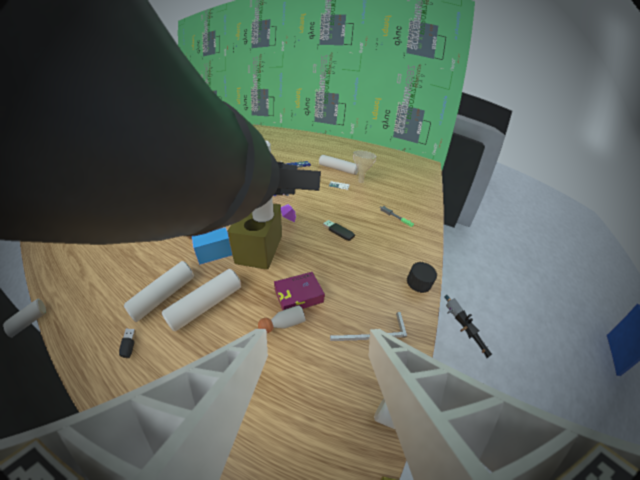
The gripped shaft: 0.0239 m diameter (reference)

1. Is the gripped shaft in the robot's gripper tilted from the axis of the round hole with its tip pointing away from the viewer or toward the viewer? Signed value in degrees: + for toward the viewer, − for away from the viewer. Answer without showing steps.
0
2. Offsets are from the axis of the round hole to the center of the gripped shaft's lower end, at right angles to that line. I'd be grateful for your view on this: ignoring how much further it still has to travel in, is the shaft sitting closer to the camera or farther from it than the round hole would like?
farther
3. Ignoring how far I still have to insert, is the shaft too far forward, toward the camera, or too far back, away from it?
It's too far back.
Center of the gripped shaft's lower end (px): (263, 217)
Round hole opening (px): (254, 224)
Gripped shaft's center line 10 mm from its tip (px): (262, 209)
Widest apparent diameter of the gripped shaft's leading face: 17 px
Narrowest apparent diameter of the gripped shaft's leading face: 10 px
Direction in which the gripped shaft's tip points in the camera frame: [-0.06, 0.77, 0.64]
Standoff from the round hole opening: 0 mm
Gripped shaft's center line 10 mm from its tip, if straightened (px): (262, 209)
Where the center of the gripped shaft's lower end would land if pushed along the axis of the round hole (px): (263, 217)
